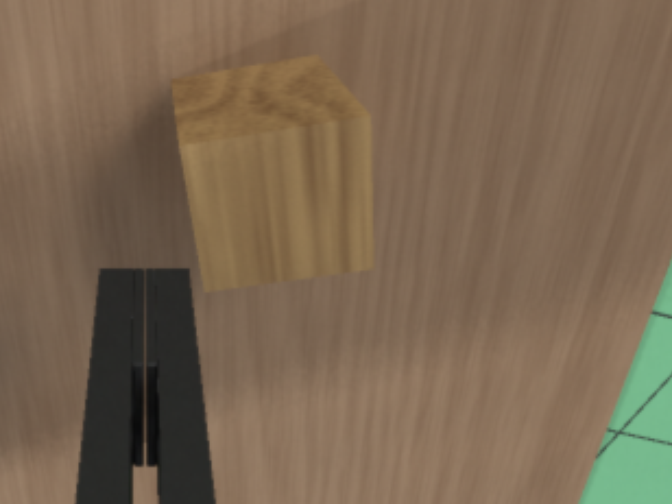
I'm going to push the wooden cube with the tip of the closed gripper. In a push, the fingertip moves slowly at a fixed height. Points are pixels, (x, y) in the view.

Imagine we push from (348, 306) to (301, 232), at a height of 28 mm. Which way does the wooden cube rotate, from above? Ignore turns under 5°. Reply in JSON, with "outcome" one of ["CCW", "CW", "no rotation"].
{"outcome": "no rotation"}
